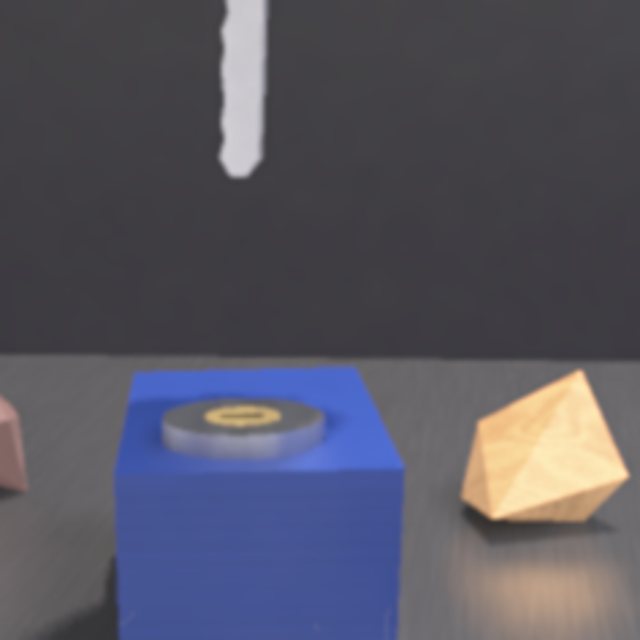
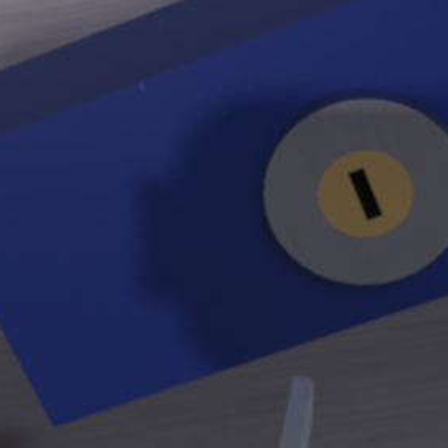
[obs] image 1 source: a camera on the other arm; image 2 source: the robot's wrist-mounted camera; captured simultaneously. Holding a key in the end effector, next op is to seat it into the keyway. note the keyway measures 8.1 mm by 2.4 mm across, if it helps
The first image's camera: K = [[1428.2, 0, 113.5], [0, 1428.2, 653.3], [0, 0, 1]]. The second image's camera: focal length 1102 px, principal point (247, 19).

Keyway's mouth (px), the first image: (242, 416)
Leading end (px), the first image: (238, 175)
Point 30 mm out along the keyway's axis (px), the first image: (242, 245)
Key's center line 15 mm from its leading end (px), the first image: (241, 84)
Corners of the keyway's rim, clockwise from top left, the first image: (220, 415), (264, 414), (265, 417), (220, 418)
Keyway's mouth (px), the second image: (365, 194)
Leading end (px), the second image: (304, 390)
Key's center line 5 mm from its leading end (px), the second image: (299, 419)
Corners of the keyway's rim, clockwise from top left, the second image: (347, 173), (363, 167), (383, 215), (367, 220)
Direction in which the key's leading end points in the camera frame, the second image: [0.15, -0.29, 0.94]
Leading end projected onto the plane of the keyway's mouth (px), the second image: (300, 219)
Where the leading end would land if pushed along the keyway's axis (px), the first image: (239, 403)

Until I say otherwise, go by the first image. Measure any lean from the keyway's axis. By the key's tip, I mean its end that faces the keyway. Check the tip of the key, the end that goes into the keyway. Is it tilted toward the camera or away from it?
Toward the camera

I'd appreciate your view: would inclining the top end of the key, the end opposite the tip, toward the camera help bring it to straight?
Yes

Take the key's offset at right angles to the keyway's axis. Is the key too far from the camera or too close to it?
Too far from the camera, by 10.1 mm.

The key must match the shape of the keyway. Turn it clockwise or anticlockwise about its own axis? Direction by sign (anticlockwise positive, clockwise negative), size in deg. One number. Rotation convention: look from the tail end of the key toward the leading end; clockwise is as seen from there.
22.2

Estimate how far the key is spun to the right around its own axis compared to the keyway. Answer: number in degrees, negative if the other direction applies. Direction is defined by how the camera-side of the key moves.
-22.2

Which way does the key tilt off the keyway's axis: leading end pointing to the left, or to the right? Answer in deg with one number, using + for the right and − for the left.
-2.0

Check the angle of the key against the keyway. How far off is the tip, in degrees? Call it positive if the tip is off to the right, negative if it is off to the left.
-2.0°
